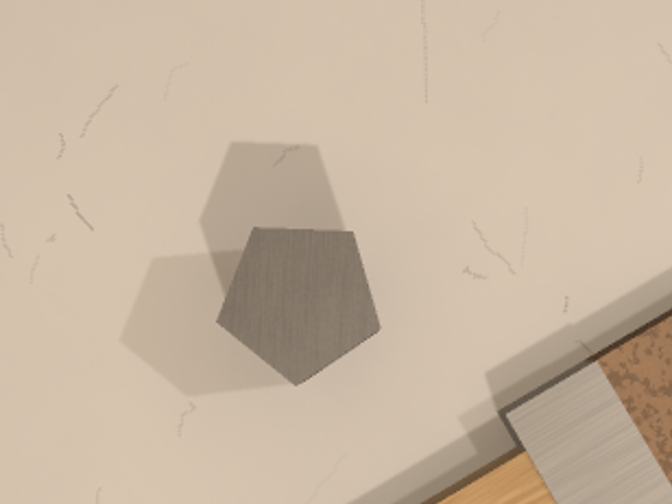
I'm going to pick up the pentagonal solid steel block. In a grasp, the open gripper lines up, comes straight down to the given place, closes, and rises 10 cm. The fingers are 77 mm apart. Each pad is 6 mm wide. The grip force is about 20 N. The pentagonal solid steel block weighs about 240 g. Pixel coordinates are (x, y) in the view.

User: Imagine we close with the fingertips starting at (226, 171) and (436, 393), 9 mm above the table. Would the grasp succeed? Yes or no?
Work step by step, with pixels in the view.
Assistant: Way in: clear.
The fingers overlap it by 27 mm from their tips.
Width at the pads: 33 mm
Once gripped, the pads press on it about 20° from head-on.
Weight: about 240 g
Center of mass: (303, 303), 9 mm horizontally from the middle of where it's gripped
The pads can hold that.
Answer: Yes
